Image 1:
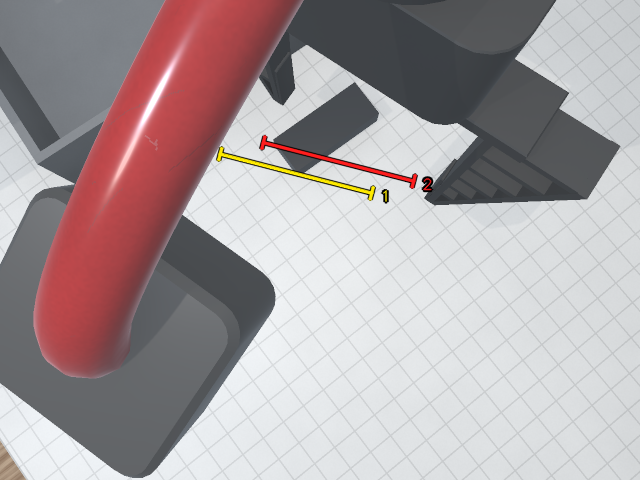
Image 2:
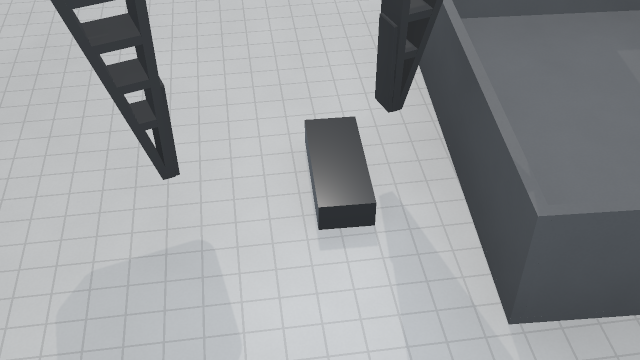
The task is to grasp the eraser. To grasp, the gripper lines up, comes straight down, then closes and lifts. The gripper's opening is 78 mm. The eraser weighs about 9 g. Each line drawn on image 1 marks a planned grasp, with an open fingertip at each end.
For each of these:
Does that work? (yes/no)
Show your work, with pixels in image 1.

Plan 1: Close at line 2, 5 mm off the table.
Open fingertips: (263, 142) and (413, 181)
Way in: clear.
The fingers overlap it by 6 mm from their tips.
Width at the pads: 24 mm
Once gripped, the pads press on it about 5° from head-on.
Weight: about 9 g
Center of mass: (326, 130), 17 mm horizontally from the middle of where it's gripped
The pads can hold that.
Answer: yes
